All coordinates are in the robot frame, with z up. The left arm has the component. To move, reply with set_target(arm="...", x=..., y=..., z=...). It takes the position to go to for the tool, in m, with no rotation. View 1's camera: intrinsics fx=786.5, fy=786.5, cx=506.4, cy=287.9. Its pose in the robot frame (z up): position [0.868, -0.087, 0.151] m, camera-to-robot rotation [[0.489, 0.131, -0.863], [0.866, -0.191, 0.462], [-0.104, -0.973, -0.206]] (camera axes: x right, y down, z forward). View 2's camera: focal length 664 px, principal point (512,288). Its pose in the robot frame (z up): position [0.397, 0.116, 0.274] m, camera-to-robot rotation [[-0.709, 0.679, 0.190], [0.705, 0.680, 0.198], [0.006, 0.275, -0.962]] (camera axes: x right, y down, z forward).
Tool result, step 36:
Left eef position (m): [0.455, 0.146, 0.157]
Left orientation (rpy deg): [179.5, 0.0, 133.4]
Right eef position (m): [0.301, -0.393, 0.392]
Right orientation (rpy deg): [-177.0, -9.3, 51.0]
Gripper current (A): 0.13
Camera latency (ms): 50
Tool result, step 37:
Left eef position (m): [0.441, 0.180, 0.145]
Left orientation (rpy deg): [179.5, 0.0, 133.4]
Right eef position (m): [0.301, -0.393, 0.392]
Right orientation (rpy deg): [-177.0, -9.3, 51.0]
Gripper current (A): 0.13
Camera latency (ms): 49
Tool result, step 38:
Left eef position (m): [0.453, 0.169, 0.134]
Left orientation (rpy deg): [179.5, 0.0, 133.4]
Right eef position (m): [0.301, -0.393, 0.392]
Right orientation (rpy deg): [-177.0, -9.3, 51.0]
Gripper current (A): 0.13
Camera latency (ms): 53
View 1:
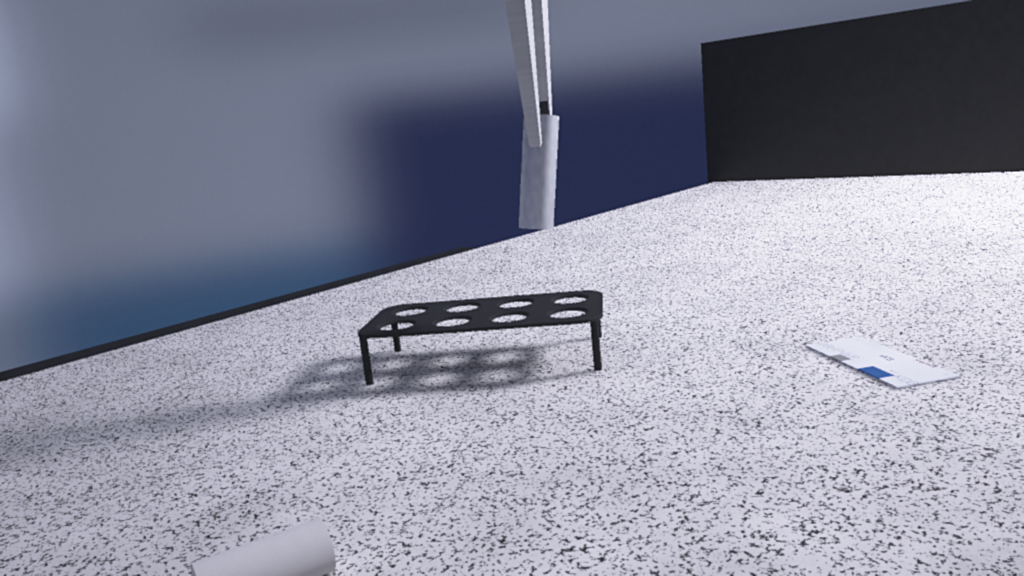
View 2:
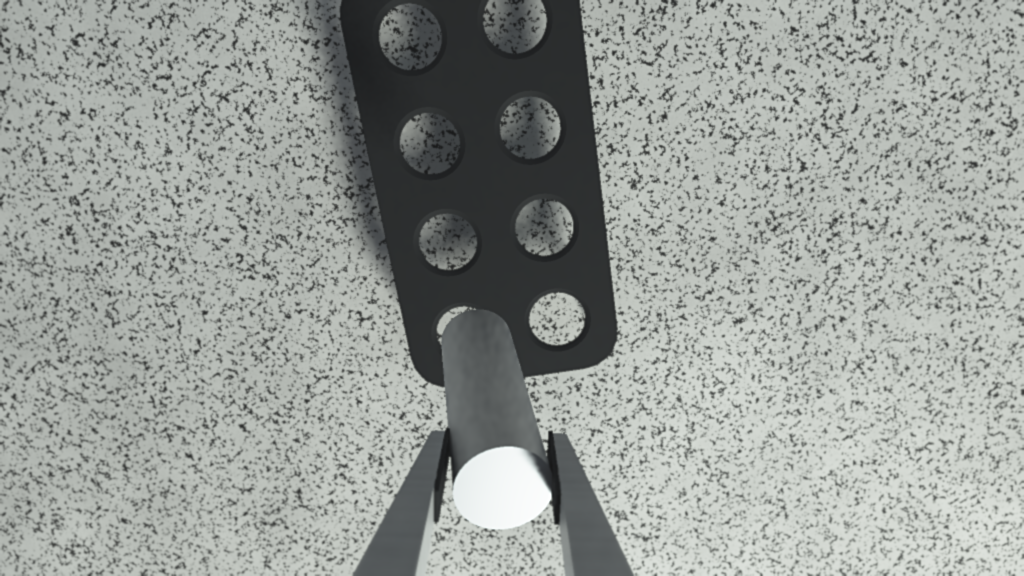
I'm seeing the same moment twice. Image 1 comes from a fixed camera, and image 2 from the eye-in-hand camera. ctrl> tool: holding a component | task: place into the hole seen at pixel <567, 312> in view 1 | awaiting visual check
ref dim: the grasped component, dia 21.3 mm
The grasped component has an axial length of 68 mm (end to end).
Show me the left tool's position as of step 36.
[0.455, 0.146, 0.157]
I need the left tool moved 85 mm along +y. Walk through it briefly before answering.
Now at [0.453, 0.169, 0.134]
Move by [0.000, 0.085, 0.000]
x: 0.453 + 0.000 = 0.453
y: 0.169 + 0.085 = 0.254
z: 0.134 + 0.000 = 0.134
Answer: set_target(arm="left", x=0.453, y=0.254, z=0.134)
